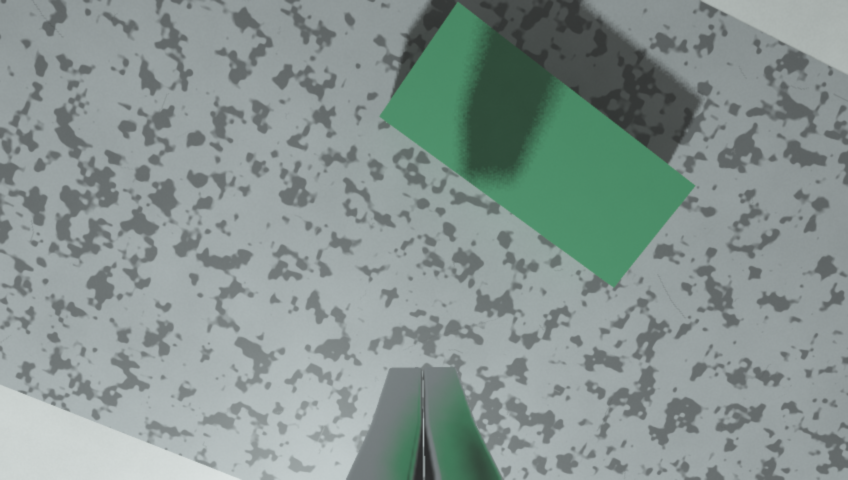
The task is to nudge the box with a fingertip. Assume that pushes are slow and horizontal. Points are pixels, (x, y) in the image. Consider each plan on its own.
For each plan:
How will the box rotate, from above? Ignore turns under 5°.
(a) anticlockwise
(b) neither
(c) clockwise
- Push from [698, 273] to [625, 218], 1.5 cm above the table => b
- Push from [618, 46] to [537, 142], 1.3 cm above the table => b
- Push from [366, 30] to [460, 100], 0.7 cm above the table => b
